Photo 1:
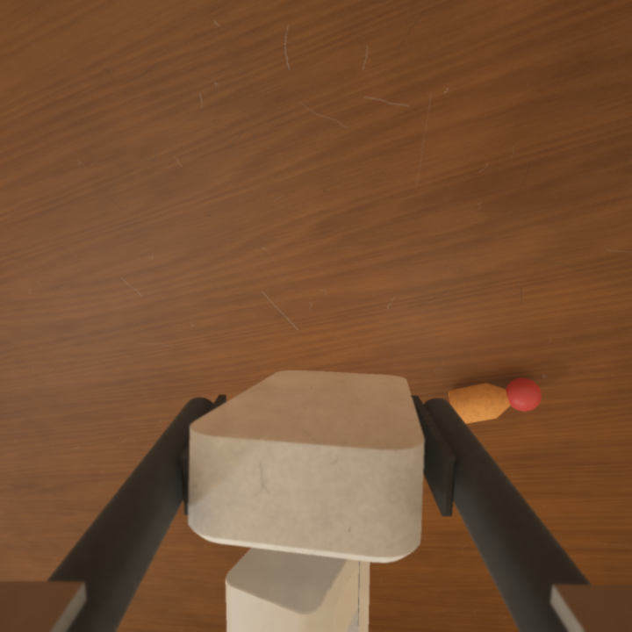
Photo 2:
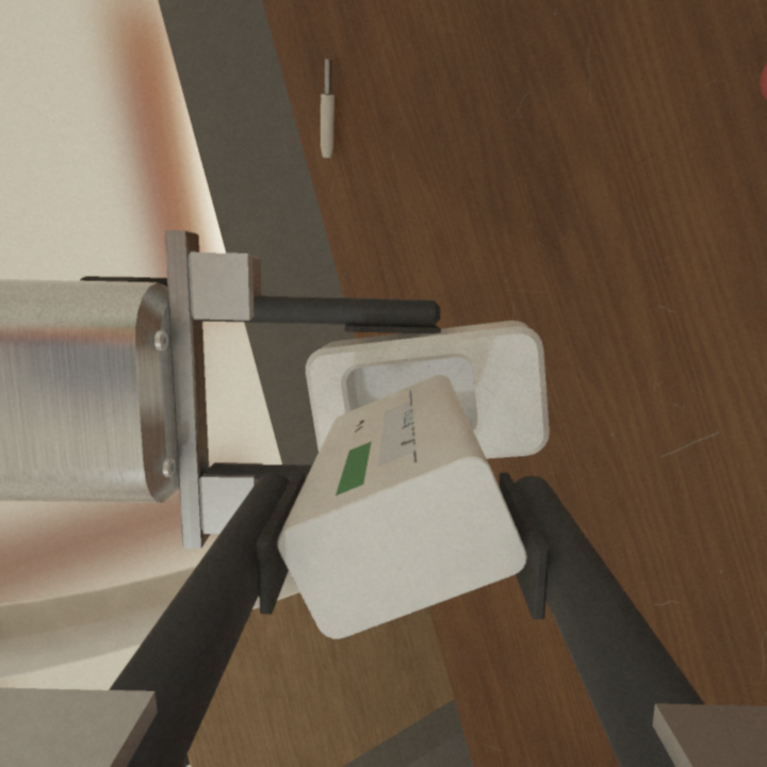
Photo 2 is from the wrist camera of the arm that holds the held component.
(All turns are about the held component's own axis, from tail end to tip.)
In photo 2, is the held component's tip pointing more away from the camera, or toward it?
Away
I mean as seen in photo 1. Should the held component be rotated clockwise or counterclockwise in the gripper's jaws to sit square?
Counterclockwise
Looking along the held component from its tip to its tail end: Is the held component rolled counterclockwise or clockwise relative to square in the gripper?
Clockwise
